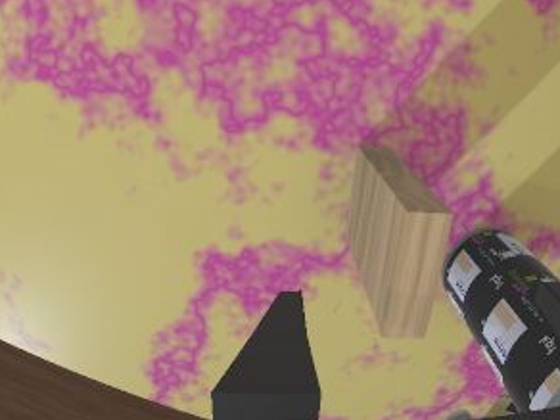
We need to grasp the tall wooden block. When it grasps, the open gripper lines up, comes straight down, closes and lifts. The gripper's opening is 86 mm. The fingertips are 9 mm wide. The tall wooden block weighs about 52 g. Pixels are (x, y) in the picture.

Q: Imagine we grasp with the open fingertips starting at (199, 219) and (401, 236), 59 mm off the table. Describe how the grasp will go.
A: A finger hits the tall wooden block on the way in.
